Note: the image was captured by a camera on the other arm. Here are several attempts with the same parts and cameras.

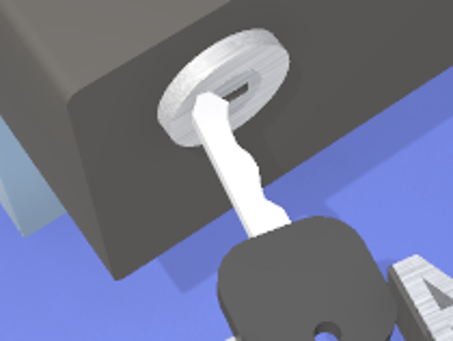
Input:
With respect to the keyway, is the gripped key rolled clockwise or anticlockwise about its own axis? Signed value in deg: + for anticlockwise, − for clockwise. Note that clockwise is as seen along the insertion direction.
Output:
-7

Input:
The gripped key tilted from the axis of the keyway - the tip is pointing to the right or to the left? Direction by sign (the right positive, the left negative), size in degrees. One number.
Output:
+9

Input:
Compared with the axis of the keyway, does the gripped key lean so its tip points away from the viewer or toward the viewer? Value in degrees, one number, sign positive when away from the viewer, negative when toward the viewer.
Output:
+7
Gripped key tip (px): (203, 98)
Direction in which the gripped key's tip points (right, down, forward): [-0.44, -0.73, 0.52]
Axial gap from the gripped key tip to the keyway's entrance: 0.4 mm

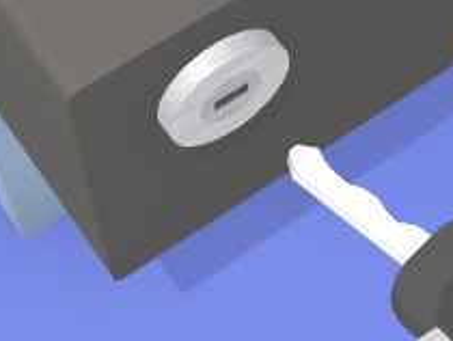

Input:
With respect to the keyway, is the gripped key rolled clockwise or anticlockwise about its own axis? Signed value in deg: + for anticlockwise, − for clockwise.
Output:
-12

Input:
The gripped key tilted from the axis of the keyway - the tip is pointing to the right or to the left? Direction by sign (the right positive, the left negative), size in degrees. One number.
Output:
-13

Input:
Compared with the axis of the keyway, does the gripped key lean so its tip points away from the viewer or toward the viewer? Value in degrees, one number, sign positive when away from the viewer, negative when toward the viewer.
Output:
-4
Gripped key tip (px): (291, 152)
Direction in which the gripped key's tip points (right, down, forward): [-0.76, -0.56, 0.32]
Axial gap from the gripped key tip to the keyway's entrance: 11.2 mm

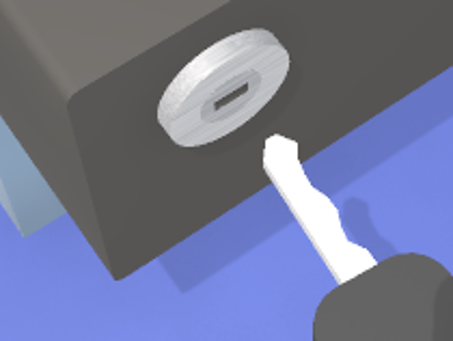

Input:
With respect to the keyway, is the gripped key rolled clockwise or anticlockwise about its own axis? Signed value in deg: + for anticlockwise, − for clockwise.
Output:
-1

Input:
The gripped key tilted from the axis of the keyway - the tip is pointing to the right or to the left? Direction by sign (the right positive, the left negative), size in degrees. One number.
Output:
+5

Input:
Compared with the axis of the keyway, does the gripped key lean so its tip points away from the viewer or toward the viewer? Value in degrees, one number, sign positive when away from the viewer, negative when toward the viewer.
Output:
+1
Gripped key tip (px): (270, 140)
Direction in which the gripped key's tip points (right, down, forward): [-0.52, -0.73, 0.44]
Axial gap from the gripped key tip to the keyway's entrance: 11.5 mm

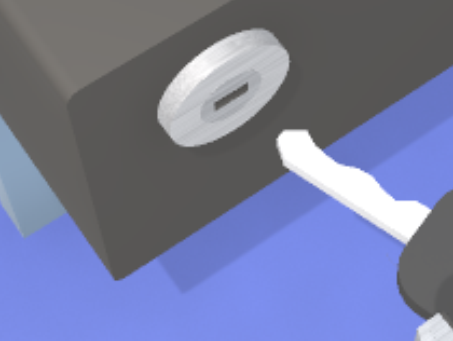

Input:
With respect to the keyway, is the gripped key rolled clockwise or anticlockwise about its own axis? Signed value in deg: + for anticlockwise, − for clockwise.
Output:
-1

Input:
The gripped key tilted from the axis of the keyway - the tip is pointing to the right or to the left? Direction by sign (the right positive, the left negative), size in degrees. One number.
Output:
-18

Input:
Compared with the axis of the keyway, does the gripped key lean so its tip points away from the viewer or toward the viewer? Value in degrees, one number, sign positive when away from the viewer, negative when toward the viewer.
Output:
-5
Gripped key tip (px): (280, 138)
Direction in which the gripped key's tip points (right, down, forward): [-0.82, -0.49, 0.29]
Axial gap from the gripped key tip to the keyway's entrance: 11.3 mm

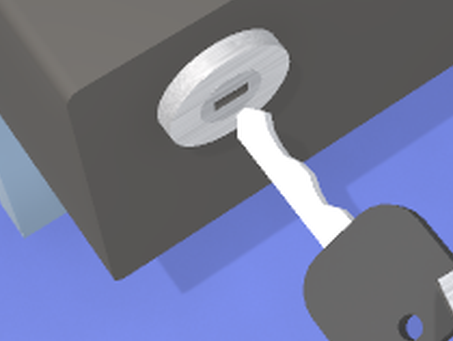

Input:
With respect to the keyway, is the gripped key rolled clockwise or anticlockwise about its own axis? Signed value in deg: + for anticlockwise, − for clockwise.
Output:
+32

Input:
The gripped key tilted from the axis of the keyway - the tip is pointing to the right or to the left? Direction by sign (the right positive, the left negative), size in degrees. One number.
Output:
0

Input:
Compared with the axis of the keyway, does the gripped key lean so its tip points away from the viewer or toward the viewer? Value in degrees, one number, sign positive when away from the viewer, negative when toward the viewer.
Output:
0
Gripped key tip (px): (244, 112)
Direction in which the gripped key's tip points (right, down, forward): [-0.59, -0.69, 0.41]
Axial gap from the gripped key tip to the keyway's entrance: 2.9 mm

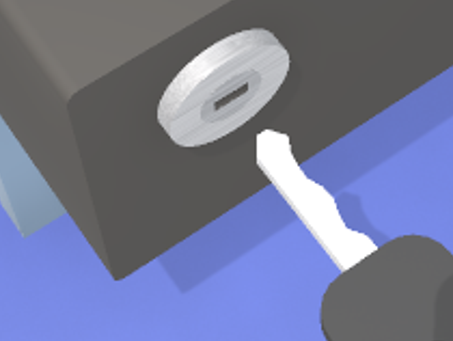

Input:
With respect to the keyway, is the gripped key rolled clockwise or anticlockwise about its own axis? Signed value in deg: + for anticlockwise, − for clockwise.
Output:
0

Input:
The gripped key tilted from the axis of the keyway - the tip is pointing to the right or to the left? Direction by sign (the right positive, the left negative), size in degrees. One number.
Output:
0

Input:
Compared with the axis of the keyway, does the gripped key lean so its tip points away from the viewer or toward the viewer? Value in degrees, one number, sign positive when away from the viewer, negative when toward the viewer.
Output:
0
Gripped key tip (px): (262, 136)
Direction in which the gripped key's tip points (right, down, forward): [-0.59, -0.69, 0.41]
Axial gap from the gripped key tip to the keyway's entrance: 9.0 mm

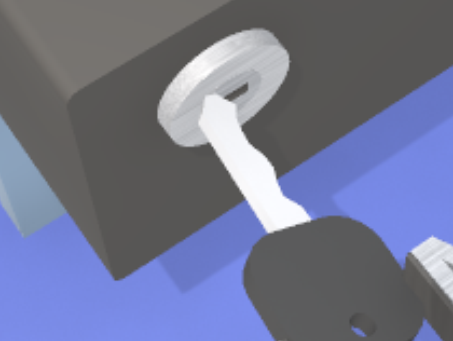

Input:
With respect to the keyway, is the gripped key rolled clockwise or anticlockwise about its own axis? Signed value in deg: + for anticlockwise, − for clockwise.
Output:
-23

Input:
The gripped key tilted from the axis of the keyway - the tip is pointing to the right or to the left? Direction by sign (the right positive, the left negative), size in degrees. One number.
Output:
+4

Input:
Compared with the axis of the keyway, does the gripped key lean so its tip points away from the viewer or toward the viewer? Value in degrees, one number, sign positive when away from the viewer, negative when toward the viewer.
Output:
+6
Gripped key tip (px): (208, 100)
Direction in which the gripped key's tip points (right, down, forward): [-0.51, -0.69, 0.51]
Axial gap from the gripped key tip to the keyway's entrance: 2.4 mm

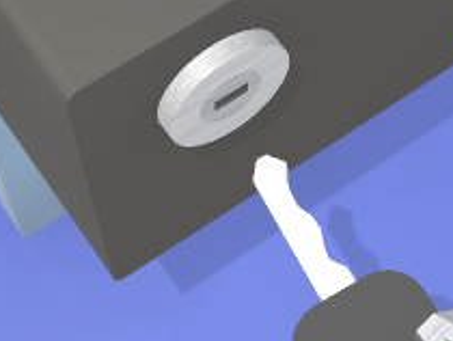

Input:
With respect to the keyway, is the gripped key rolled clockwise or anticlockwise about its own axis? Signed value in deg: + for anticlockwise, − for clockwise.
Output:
+9

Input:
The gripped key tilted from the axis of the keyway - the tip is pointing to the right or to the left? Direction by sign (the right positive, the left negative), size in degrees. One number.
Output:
+7

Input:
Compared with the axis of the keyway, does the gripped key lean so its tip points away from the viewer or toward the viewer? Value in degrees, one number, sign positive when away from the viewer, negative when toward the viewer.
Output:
+3
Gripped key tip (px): (262, 160)
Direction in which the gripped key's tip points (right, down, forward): [-0.48, -0.74, 0.46]
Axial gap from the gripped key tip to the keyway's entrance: 8.6 mm
